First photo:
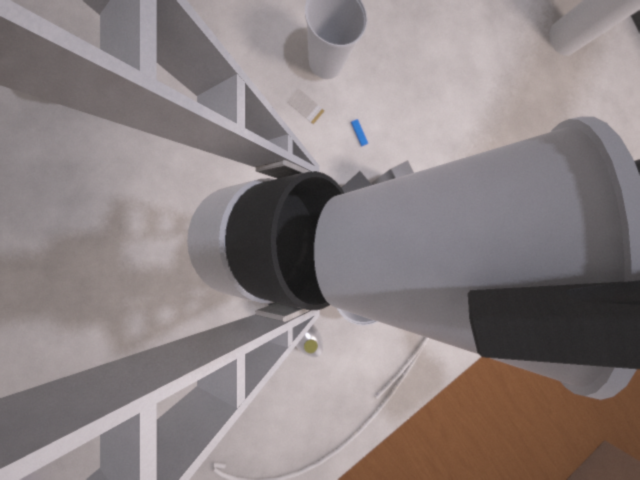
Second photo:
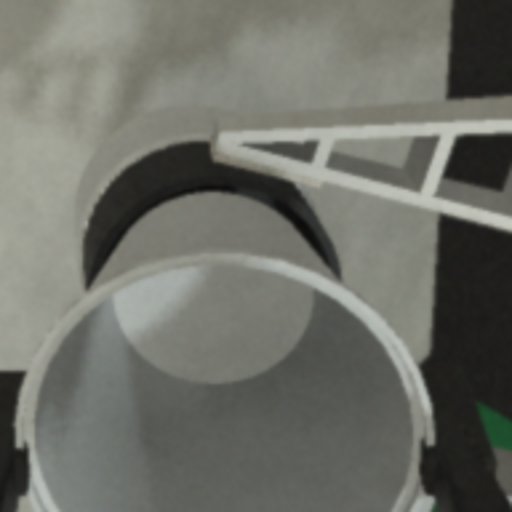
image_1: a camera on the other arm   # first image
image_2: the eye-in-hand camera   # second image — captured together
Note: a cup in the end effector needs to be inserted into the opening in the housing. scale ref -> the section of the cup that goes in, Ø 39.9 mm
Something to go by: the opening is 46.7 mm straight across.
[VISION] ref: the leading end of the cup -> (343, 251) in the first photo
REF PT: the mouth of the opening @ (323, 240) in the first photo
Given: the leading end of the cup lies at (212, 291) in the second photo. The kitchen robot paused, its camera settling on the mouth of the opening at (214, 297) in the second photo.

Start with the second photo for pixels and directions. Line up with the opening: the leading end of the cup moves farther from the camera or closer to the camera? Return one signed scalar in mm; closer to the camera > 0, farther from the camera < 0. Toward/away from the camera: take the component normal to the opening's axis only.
-4.6
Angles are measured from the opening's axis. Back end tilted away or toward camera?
toward
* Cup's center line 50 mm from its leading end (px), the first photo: (523, 253)
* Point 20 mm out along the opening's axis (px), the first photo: (373, 240)
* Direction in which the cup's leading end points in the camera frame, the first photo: [-0.86, 0.02, 0.51]
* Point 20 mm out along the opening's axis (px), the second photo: (229, 341)
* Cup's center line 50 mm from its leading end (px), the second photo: (218, 420)
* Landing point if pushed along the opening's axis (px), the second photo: (207, 277)
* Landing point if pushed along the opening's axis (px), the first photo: (327, 250)
